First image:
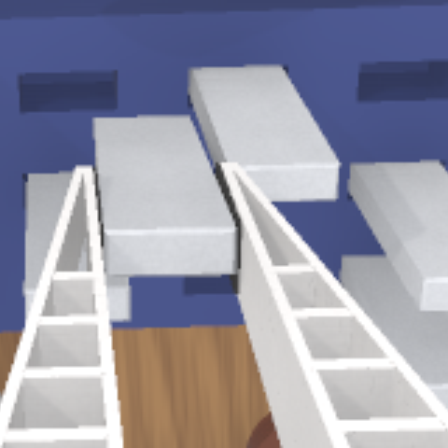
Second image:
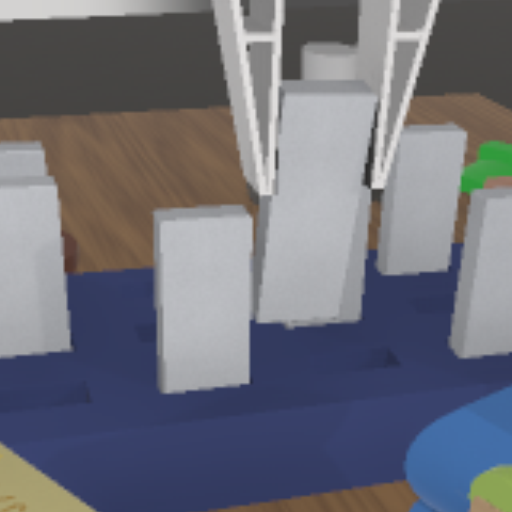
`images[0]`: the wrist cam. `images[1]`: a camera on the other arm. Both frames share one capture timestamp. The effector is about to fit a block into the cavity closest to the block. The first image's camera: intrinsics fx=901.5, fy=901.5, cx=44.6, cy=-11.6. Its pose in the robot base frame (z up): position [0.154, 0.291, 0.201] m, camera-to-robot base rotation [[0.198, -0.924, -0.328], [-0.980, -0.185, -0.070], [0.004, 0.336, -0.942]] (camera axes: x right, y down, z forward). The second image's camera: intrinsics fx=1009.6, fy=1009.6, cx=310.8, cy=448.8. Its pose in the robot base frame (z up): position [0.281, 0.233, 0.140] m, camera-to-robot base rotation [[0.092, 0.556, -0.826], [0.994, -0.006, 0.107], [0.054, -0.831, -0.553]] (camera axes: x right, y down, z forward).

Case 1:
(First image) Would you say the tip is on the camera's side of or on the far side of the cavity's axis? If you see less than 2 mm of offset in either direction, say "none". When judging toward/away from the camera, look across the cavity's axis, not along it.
far side
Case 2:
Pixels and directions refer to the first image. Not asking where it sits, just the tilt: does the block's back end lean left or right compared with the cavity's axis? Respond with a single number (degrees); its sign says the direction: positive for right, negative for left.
0
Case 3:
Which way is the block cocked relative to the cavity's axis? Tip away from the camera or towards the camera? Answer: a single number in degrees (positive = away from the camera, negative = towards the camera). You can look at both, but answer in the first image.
10
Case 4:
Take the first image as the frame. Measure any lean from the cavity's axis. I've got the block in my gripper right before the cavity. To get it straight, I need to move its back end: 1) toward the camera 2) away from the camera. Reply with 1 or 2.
2
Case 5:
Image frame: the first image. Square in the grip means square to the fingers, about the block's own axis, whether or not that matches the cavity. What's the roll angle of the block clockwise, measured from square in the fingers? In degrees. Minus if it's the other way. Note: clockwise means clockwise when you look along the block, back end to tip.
0
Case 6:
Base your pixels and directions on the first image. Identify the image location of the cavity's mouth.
(68, 91)
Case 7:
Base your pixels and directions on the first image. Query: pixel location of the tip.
(141, 133)
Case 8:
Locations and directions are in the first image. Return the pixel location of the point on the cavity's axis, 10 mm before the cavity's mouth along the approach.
(69, 113)
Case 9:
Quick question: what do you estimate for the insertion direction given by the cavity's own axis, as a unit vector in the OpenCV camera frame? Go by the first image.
[0.00, -0.34, 0.94]
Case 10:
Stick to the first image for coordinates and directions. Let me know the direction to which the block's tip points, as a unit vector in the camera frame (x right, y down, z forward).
[0.03, -0.17, 0.98]
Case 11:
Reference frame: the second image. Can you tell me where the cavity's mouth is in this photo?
(353, 360)
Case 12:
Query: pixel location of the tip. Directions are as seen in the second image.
(292, 312)
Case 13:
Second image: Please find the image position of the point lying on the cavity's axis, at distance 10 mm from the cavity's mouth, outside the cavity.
(357, 323)
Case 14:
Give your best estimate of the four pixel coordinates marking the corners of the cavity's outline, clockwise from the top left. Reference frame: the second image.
(305, 356), (387, 347), (402, 365), (317, 375)
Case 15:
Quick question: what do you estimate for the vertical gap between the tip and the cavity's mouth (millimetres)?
12.4 mm
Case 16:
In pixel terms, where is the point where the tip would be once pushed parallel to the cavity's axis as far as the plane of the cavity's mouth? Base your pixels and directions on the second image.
(290, 359)
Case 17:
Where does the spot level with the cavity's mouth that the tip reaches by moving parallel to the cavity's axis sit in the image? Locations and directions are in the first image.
(135, 105)
